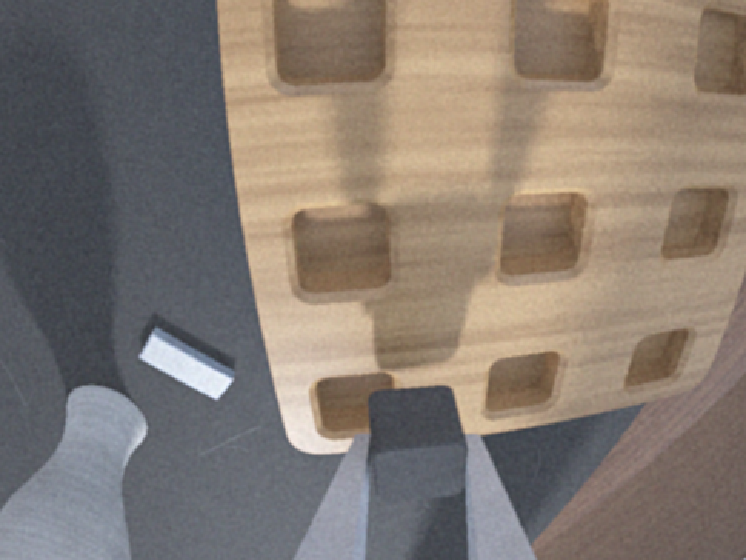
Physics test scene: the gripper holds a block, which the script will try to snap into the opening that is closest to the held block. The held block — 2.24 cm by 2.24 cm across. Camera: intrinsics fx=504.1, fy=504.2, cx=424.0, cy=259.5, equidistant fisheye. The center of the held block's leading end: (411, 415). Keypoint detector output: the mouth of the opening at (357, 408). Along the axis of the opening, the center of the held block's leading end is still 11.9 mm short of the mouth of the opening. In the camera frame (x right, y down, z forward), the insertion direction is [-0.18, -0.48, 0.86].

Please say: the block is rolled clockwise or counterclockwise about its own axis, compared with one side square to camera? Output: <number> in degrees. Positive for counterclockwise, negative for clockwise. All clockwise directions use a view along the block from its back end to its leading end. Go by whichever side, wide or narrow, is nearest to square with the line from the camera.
-5
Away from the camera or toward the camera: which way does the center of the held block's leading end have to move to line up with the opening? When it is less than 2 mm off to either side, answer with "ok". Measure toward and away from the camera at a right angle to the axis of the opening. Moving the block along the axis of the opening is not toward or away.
Away
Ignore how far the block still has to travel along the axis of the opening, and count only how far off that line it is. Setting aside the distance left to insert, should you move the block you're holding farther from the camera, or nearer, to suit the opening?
Farther
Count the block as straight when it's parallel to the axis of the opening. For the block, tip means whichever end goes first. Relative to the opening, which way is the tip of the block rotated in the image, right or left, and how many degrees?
Right, 3 degrees
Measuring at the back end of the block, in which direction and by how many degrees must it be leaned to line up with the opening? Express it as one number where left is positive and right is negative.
-3°
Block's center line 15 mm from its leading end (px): (418, 458)
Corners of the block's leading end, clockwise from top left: (369, 390), (451, 383), (449, 436), (374, 443)
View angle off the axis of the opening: 46°
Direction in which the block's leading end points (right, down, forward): [-0.13, -0.48, 0.87]
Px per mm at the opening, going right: 3.4
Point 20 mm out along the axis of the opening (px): (364, 461)
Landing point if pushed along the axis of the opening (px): (404, 385)
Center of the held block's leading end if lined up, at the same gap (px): (361, 438)
